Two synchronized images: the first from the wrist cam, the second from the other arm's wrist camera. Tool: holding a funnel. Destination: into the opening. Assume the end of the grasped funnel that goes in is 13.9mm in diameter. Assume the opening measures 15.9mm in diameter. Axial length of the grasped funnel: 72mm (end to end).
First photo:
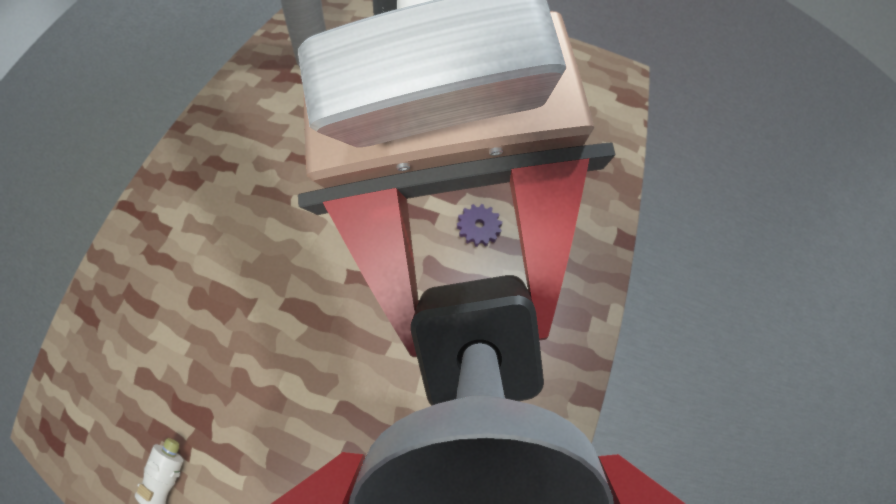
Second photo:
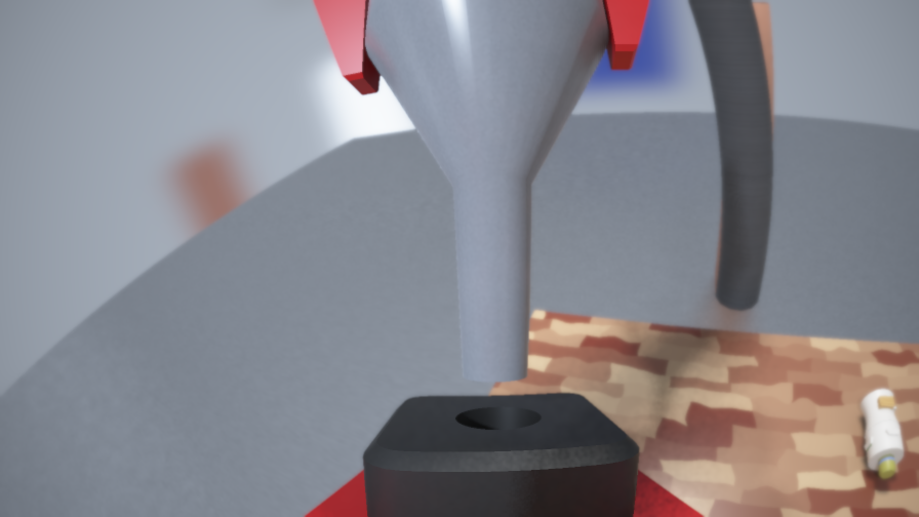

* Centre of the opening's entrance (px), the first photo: x=479, y=359
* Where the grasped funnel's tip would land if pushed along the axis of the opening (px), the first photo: x=479, y=347
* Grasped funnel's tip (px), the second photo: x=495, y=376
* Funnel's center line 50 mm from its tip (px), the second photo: x=489, y=99

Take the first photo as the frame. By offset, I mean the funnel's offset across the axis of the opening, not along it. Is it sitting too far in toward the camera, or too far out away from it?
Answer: Too far in toward the camera

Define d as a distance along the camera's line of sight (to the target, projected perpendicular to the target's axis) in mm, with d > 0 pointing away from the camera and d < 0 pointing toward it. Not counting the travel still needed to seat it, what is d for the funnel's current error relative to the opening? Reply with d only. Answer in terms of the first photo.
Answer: -4.9
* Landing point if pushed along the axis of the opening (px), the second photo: x=495, y=424
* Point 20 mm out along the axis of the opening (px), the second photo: x=497, y=310
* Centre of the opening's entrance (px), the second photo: x=498, y=417
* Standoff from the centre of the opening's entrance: 0.0088 m
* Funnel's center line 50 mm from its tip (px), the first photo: x=480, y=459
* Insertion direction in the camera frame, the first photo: [0.06, -0.21, 0.98]
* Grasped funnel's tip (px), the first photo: x=479, y=358

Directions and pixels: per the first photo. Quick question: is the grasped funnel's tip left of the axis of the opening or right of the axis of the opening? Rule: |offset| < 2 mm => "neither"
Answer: neither
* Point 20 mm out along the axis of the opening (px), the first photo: x=480, y=389
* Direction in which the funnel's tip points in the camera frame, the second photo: [0.01, 1.00, -0.09]
